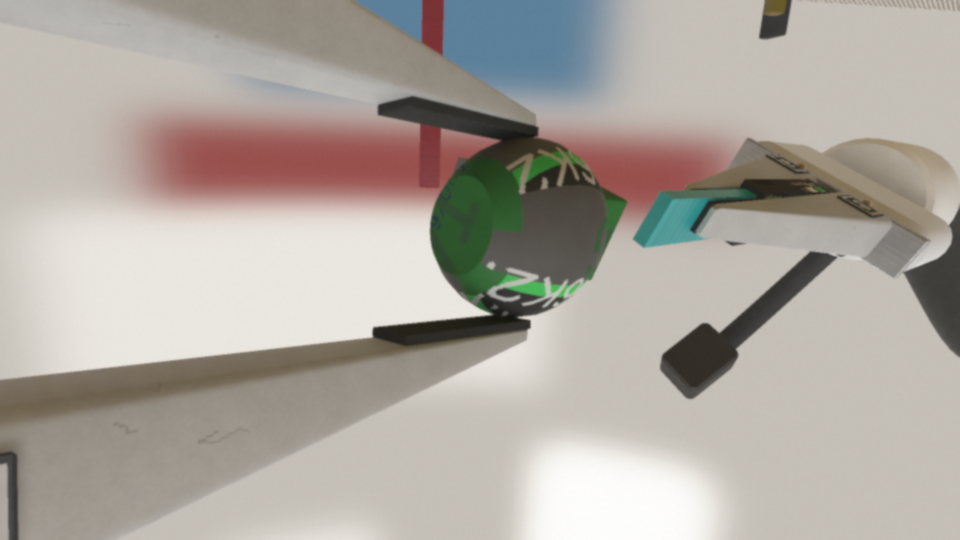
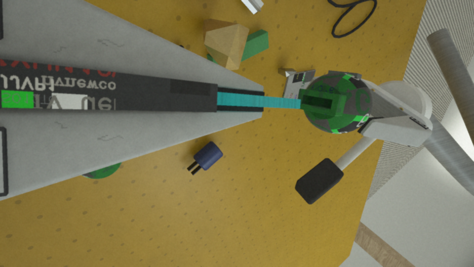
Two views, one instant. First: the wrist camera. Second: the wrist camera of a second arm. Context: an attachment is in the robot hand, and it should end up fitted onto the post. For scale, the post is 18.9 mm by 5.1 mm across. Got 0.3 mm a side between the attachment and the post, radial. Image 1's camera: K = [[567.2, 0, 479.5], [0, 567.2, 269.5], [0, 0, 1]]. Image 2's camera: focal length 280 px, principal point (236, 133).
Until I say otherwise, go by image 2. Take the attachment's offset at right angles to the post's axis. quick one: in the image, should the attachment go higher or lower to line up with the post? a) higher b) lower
b
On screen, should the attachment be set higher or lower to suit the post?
lower
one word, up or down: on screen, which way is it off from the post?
up
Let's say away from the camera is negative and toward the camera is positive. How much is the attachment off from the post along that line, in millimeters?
+4.7 mm
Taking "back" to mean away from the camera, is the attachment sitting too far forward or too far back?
too far forward
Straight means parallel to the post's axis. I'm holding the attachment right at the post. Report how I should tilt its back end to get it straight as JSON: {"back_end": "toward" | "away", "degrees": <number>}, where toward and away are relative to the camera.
{"back_end": "toward", "degrees": 5.8}
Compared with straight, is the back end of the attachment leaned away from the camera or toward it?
Away from the camera
